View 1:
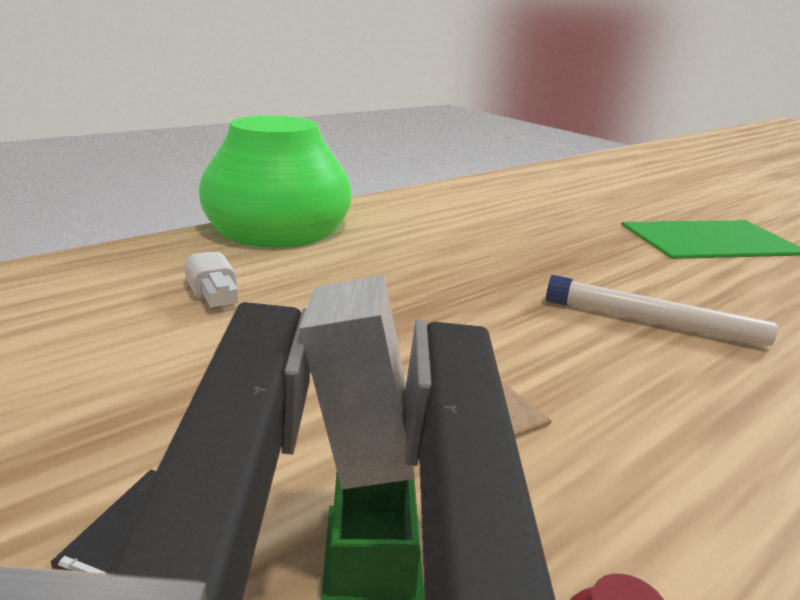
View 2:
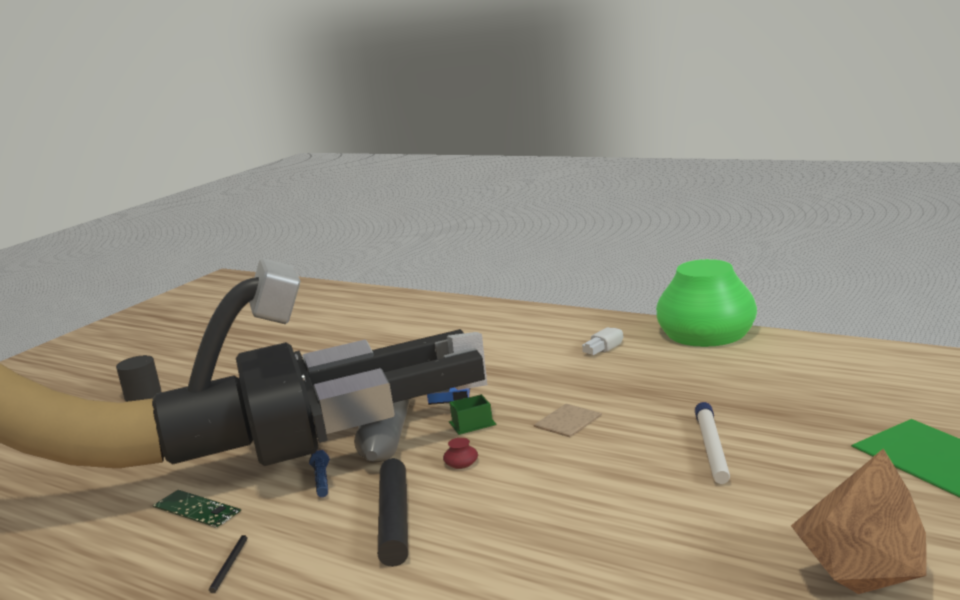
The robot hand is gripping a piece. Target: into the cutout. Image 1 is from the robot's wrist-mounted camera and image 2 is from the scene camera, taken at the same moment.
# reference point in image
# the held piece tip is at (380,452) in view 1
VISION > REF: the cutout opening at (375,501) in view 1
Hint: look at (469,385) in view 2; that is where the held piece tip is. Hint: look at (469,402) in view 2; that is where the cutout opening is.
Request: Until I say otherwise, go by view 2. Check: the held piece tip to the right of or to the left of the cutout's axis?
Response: Right
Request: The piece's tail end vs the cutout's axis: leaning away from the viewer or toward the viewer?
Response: Away
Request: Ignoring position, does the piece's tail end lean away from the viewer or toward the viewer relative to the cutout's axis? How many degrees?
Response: 14° away
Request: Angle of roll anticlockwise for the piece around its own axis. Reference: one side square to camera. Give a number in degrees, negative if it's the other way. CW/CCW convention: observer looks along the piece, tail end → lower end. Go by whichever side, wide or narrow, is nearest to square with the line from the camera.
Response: 14
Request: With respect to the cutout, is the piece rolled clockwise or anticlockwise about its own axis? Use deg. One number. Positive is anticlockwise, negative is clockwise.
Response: -2
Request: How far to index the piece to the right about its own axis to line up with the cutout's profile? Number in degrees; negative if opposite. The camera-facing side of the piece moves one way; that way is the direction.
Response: 2
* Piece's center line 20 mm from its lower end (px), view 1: (362,374)
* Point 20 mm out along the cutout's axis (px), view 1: (378,432)
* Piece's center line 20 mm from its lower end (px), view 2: (466,358)
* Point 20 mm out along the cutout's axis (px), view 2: (466,377)
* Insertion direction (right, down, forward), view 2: [0.11, 0.93, 0.34]
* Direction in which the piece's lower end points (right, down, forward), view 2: [0.10, 0.99, 0.11]
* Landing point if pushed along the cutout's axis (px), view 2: (471,402)
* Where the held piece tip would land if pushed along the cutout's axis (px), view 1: (377,496)
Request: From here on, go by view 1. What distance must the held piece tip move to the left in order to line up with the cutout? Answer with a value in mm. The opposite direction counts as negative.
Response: 0.5
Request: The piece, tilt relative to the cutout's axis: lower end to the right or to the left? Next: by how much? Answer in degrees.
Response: 13° right
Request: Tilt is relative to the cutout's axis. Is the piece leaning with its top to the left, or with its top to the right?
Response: Top to the left
